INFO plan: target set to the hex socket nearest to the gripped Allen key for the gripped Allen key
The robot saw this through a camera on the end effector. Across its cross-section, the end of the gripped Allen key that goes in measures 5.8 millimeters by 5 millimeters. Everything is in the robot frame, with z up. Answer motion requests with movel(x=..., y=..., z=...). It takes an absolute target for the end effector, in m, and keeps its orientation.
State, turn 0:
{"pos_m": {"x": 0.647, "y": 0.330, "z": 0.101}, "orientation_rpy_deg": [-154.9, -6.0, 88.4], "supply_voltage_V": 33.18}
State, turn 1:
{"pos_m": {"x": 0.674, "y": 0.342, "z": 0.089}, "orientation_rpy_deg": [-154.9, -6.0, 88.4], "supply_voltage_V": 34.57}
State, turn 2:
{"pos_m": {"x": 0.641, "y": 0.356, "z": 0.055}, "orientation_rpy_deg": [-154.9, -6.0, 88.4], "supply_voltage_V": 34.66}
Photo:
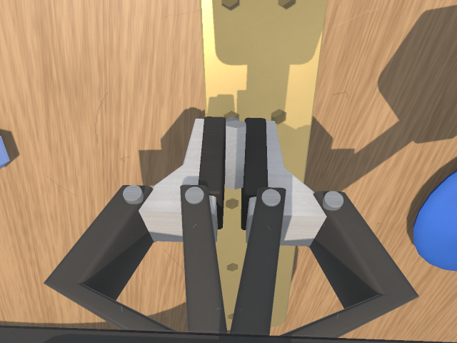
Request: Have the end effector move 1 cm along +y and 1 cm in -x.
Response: movel(x=0.631, y=0.366, z=0.055)
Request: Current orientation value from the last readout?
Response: [-154.9, -6.0, 88.4]
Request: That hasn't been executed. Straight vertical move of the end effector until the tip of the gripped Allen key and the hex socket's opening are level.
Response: movel(x=0.641, y=0.356, z=0.052)
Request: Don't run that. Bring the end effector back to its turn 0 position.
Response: movel(x=0.647, y=0.330, z=0.101)
